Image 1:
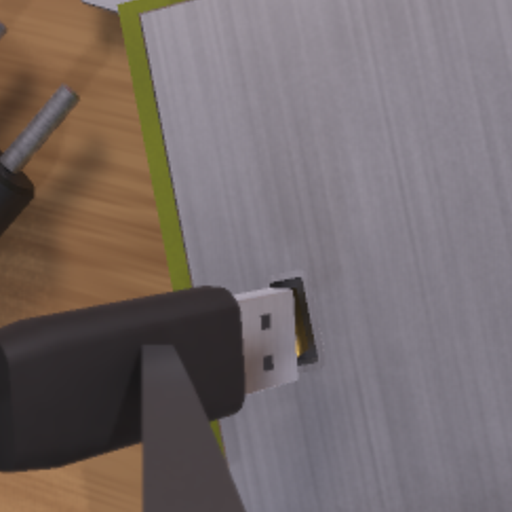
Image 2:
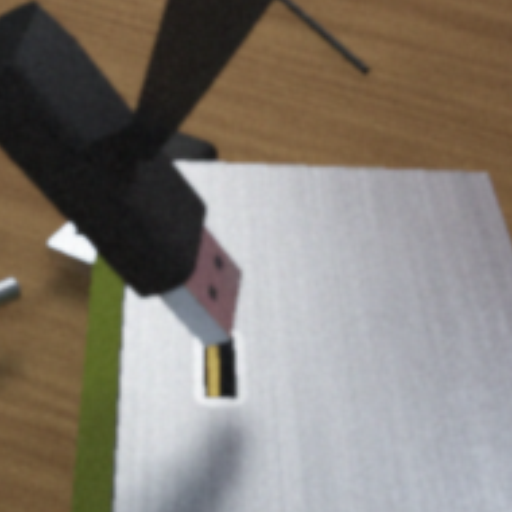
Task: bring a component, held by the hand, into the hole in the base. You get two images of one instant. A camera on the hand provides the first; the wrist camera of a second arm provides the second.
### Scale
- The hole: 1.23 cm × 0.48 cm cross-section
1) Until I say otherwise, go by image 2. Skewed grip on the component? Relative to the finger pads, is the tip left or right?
right

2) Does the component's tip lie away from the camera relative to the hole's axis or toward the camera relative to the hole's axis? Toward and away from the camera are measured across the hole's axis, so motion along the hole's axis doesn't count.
toward

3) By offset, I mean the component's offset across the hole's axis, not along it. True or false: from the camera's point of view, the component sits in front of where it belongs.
True

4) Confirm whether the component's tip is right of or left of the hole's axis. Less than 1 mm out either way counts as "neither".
neither

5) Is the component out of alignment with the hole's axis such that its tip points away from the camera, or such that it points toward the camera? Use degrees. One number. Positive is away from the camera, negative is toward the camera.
+3

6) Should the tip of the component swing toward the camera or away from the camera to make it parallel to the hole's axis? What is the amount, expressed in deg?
toward, 3°

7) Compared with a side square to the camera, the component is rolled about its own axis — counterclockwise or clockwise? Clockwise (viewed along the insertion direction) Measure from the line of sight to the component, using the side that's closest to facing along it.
clockwise

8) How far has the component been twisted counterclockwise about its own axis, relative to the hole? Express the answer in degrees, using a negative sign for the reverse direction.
-11

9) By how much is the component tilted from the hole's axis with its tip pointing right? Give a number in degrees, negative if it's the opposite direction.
+34

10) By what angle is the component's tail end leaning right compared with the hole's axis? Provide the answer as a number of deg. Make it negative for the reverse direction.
-34
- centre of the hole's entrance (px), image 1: x=293, y=322
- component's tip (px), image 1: x=283, y=333
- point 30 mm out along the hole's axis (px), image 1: x=259, y=336
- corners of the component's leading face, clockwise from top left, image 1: x=268, y=287, x=294, y=289, x=299, y=380, x=273, y=376
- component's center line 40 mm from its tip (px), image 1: x=35, y=394
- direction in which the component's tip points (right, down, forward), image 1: [0.75, -0.12, 0.65]
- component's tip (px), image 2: x=224, y=309
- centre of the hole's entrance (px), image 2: x=219, y=366
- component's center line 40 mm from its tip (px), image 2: x=31, y=83
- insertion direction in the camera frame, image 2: [-0.10, 0.74, 0.66]
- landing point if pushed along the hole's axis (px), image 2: x=220, y=371
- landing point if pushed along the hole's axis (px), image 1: x=295, y=328
